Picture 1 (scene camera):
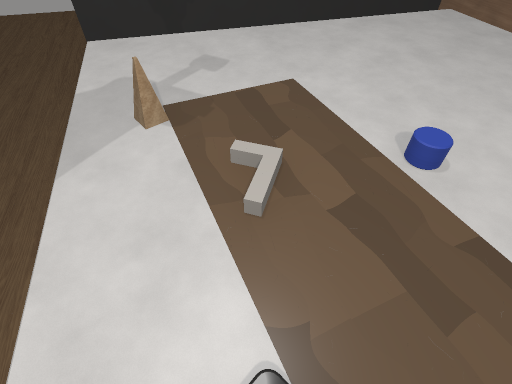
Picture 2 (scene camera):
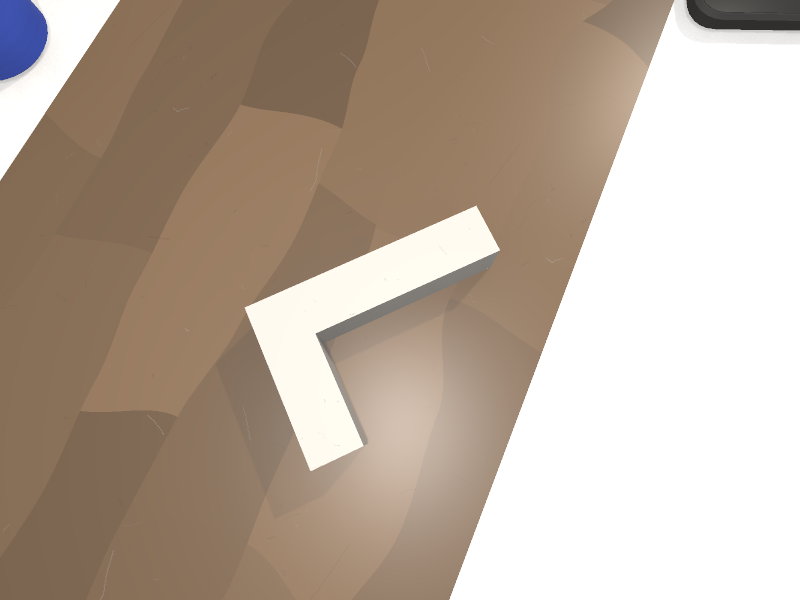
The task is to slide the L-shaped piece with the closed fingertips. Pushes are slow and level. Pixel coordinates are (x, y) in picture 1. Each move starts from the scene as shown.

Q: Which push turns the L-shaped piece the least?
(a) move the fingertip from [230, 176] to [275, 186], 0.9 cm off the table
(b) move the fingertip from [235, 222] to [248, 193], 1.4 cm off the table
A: (b)

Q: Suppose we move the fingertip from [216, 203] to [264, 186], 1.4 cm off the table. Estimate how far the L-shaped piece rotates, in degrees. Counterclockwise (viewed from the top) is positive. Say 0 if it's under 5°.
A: 27

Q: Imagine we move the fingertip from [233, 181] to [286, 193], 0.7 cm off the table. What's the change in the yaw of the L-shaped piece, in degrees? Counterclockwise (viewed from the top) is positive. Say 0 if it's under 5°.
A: 48

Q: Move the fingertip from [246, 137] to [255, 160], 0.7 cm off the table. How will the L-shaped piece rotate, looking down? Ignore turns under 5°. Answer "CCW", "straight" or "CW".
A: straight

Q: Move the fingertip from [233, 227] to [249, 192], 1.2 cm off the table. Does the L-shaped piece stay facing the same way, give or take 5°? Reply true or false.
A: true
